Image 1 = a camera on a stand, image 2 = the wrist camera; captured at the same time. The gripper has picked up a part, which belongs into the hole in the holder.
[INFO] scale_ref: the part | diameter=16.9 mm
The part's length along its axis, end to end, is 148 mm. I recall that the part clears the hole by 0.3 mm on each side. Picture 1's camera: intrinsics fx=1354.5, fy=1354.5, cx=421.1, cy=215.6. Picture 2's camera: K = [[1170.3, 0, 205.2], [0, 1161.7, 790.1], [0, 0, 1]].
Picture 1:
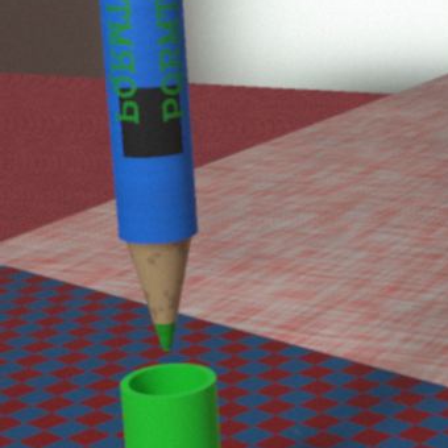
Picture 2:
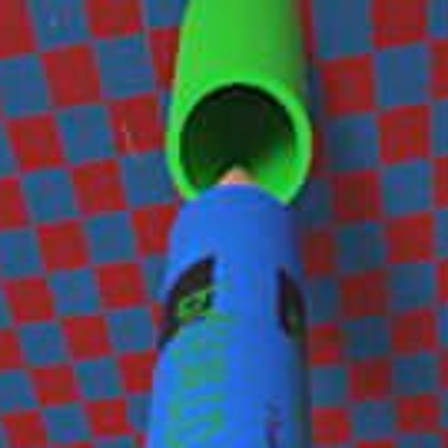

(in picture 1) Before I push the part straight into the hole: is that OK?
Yes. It's lined up and straight, so slide it straight in.
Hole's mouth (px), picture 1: [168, 380]
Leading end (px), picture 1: [167, 349]
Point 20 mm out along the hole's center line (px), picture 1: [162, 294]
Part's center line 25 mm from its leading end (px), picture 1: [159, 240]
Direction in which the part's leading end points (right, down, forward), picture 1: [0.02, 0.97, 0.25]
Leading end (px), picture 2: [237, 171]
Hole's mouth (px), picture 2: [238, 149]
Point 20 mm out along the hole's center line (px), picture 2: [237, 206]
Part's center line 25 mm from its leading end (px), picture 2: [235, 248]
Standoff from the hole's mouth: 7.4 mm
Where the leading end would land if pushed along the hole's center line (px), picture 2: [238, 151]
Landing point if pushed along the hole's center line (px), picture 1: [169, 380]
